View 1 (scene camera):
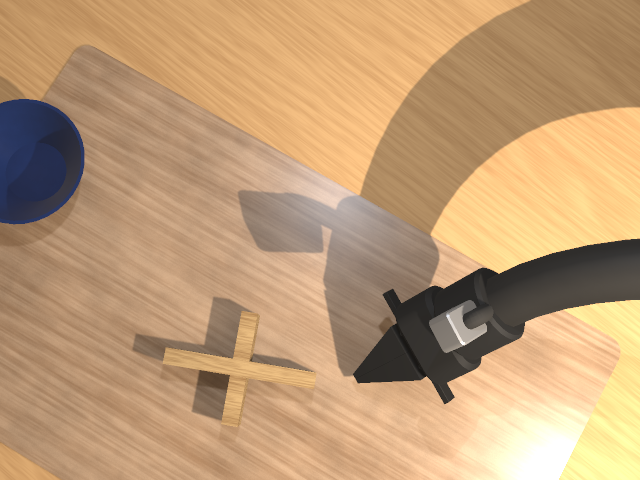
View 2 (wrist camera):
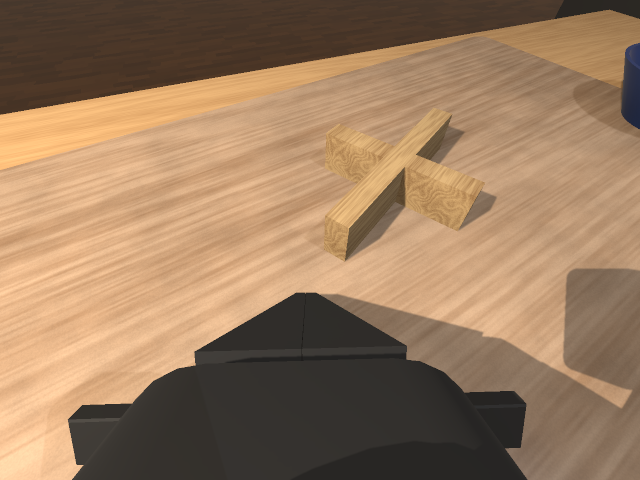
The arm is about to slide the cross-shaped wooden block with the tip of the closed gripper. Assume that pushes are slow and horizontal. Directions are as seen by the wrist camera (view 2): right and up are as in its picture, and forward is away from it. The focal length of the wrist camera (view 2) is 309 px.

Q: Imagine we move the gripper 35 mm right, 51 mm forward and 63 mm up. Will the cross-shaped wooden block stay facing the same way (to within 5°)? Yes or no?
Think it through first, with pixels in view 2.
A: The push goes from (306, 305) to (360, 198).
In view 2, it goes mostly up.
The center of mass is at (394, 174). Projected to the push's height, it's at (393, 180).
The push's line passes left of the center of mass.
Pushing up, left of the center of mass, turns it clockwise.
Answer: No
